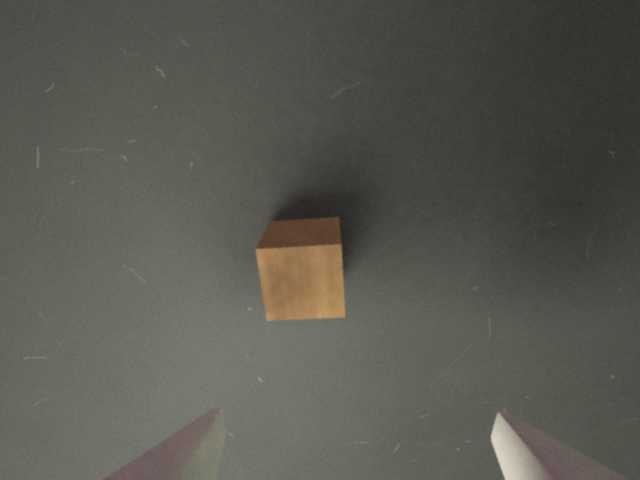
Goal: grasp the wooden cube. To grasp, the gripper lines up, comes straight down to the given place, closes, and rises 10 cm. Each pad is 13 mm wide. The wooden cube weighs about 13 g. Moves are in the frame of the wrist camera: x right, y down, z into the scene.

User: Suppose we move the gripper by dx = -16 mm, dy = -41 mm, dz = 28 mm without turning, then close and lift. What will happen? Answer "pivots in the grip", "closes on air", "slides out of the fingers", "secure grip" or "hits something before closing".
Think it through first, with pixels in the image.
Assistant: Open fingertips: (205, 286) and (419, 287)
Their height above the table: 6 mm
Way in: clear.
The fingers overlap it by 21 mm from their tips.
Width at the pads: 28 mm
Once gripped, the pads press on it head-on.
Weight: about 13 g
Center of mass: (304, 266), 12 mm horizontally from the middle of where it's gripped
The pads can hold that.
Answer: secure grip

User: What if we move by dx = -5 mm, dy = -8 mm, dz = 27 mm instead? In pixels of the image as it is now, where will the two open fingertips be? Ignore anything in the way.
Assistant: (229, 365) and (446, 368)

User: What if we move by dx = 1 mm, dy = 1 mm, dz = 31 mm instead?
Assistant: (247, 383) and (458, 386)

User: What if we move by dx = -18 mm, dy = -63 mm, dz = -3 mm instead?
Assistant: (164, 228) and (441, 229)
